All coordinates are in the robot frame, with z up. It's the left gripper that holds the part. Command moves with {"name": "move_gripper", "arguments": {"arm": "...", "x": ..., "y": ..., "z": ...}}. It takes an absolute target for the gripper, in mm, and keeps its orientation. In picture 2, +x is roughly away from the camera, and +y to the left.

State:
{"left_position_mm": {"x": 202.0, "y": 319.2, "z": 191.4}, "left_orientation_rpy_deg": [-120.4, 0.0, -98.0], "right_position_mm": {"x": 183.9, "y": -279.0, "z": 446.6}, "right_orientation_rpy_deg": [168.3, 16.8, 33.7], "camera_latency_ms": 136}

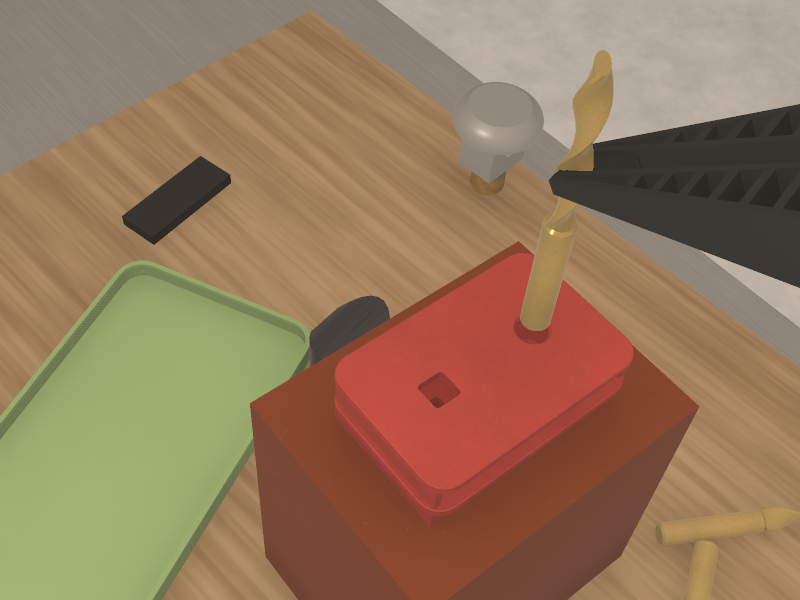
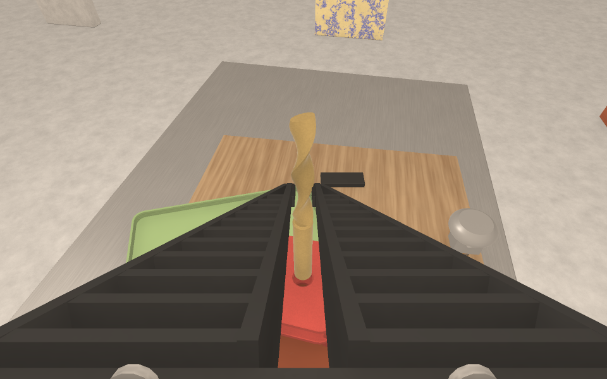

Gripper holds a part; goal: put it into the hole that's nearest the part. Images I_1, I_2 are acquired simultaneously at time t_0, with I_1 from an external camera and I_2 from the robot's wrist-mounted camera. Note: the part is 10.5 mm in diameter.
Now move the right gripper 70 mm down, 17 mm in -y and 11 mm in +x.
{"name": "move_gripper", "arguments": {"arm": "right", "x": 194.9, "y": -296.0, "z": 376.6}}
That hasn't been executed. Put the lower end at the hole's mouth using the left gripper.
{"name": "move_gripper", "arguments": {"arm": "left", "x": 202.0, "y": 319.2, "z": 186.8}}
